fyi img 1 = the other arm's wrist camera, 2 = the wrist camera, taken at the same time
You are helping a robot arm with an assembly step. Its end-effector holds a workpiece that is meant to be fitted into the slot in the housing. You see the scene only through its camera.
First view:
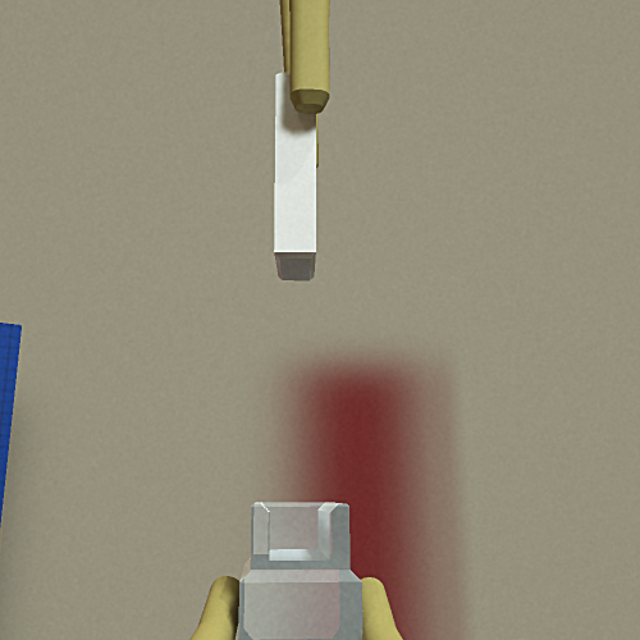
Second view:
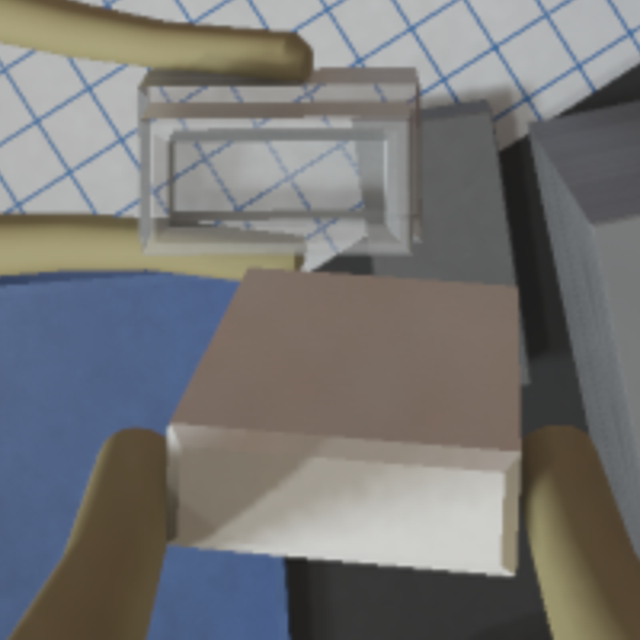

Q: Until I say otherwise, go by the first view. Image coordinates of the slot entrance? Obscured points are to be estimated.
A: (296, 502)
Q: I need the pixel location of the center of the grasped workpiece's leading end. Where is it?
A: (295, 270)
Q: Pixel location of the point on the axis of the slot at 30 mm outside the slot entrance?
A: (296, 330)
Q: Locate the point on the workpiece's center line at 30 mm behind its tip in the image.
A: (296, 126)
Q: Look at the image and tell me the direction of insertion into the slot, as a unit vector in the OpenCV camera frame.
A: [0.00, 0.97, -0.24]
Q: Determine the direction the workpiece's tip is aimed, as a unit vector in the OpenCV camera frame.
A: [0.00, 0.99, -0.15]
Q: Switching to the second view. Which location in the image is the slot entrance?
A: (276, 187)
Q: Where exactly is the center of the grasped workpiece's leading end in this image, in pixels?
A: (380, 319)
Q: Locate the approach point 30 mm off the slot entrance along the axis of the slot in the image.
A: (264, 267)
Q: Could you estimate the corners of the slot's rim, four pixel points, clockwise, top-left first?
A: (166, 145), (385, 143), (386, 229), (167, 230)
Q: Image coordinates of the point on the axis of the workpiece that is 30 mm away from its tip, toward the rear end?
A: (348, 463)
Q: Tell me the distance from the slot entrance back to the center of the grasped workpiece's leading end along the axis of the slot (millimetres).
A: 44.6 mm
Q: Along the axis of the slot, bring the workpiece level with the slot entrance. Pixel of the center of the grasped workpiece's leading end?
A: (371, 188)
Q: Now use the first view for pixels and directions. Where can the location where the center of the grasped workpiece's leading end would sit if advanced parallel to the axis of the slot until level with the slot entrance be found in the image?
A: (295, 502)
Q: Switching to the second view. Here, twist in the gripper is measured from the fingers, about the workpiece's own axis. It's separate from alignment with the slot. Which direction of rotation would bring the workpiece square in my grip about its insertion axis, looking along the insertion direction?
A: Counterclockwise
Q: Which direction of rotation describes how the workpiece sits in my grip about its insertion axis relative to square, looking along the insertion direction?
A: Clockwise
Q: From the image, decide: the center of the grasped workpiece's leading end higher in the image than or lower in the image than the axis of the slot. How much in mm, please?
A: Lower, 0.1 mm
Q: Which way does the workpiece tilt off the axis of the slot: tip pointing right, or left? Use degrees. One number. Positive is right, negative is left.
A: 5
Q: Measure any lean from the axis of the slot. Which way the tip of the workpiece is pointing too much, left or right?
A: It points too much to the right.
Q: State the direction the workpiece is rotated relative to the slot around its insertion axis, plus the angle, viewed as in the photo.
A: clockwise, 3°
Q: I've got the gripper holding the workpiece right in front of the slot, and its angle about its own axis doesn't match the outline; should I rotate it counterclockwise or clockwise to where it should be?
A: Rotate it 3° counterclockwise.
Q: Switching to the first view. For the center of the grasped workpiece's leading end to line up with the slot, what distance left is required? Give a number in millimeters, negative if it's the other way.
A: -0.2
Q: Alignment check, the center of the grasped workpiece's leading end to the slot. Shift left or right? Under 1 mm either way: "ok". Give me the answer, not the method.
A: ok
